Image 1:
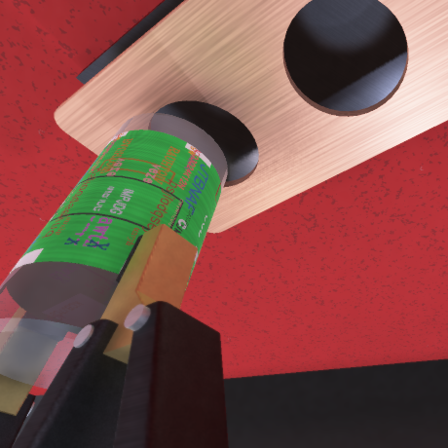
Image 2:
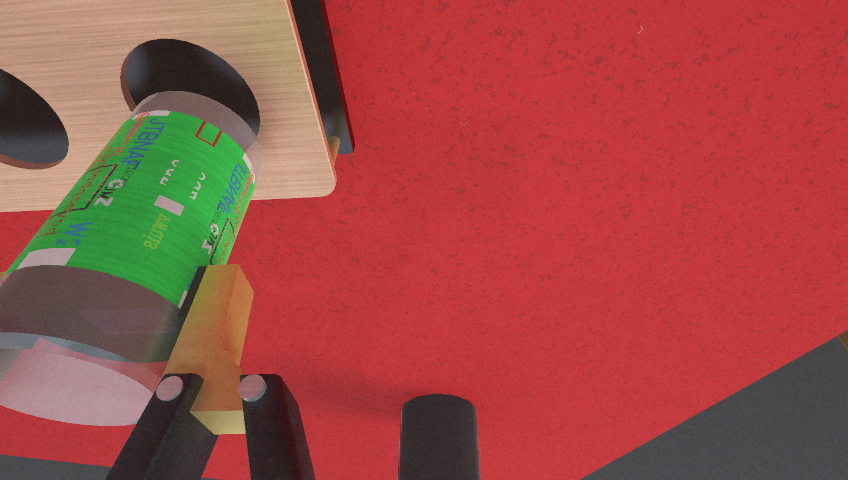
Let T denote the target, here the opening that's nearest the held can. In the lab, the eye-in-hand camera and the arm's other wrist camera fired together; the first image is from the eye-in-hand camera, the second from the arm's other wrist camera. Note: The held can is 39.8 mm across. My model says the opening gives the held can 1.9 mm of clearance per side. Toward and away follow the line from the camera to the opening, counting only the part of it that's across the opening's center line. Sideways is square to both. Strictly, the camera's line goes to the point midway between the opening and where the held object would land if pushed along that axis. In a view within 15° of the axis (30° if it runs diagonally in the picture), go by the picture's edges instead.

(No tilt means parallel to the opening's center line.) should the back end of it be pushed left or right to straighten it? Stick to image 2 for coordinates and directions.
left

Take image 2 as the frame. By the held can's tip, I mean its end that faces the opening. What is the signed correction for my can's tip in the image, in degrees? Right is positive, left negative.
2°

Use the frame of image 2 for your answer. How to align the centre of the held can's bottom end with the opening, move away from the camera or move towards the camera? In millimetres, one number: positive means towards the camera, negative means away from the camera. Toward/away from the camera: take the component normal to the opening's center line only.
2

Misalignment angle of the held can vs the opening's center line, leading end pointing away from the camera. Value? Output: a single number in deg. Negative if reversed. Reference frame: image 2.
-1

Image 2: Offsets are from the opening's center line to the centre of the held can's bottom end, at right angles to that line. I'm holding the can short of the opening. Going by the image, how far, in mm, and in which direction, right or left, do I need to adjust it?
8 mm, left
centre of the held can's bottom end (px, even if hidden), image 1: (175, 156)
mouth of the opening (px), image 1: (205, 148)
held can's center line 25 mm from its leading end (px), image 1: (152, 200)
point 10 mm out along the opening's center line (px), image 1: (199, 163)
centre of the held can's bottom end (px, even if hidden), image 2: (201, 143)
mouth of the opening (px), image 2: (192, 105)
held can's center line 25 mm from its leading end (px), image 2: (172, 195)
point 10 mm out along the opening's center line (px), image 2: (180, 121)
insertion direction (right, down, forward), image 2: [0.02, -0.71, 0.70]
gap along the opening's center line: 11 mm
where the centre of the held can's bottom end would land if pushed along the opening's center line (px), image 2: (213, 125)
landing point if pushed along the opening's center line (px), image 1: (183, 139)

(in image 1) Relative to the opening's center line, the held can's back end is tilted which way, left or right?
left

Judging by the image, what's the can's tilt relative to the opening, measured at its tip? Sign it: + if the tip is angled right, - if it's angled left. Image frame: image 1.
2°

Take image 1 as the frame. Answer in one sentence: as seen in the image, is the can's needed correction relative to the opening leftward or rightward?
Its needed correction is rightward.
